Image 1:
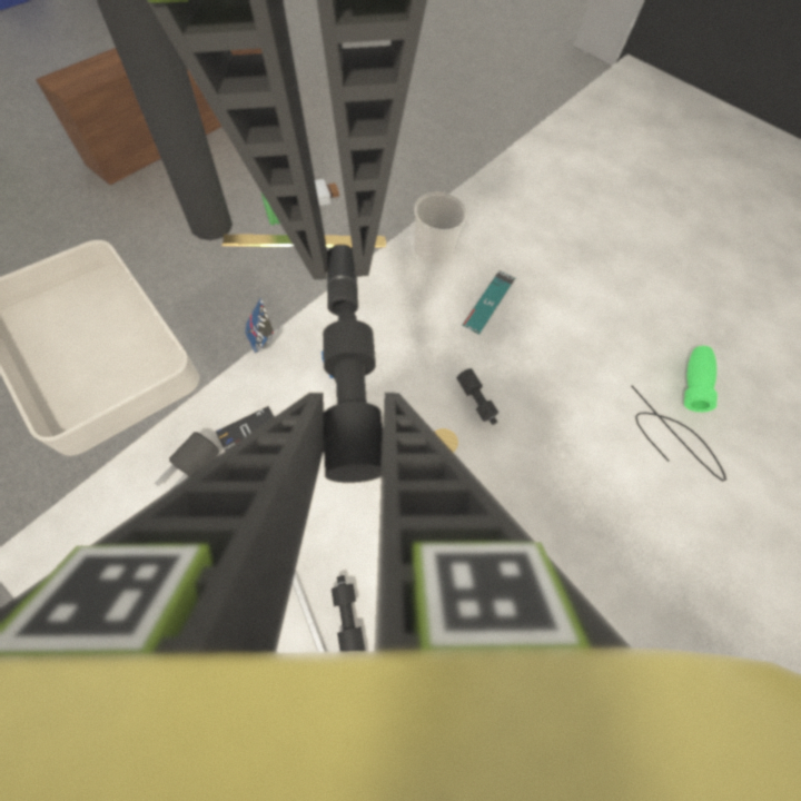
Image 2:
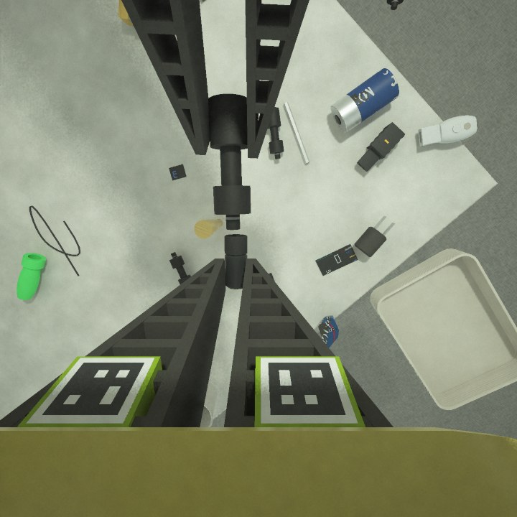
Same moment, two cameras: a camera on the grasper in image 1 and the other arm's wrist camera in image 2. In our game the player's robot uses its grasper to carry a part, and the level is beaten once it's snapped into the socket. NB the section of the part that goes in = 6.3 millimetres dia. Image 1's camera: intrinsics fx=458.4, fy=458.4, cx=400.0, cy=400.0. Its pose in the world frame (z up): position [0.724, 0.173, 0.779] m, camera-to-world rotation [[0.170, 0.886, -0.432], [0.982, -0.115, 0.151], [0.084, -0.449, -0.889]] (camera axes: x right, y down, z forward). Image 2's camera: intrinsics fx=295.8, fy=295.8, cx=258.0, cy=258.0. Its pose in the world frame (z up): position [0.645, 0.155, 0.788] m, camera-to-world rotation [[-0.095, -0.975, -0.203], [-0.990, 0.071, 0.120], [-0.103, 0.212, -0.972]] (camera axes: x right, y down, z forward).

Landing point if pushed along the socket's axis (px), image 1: (347,309)
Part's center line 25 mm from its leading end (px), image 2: (231,171)
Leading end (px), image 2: (233,229)
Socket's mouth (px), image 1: (342,308)
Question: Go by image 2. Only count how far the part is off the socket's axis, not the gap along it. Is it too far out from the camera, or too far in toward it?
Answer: Too far out from the camera, 1 mm.
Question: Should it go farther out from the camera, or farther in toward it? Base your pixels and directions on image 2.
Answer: Farther in toward the camera, 1 mm.
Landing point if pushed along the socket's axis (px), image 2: (233,235)
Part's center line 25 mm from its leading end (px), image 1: (350,383)
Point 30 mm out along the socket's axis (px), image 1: (344,389)
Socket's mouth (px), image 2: (235,235)
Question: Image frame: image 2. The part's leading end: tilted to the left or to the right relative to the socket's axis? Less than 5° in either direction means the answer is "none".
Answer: none
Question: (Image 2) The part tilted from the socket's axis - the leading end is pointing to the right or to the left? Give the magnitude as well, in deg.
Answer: 1.4° right
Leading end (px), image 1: (347,316)
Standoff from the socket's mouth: 3 mm
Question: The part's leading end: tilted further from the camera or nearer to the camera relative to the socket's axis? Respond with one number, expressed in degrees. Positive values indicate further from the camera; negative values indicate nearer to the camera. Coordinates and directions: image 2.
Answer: -0.2
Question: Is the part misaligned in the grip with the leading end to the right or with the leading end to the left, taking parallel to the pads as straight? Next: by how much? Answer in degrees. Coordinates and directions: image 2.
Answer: 4.8° right
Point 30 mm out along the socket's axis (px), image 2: (235,166)
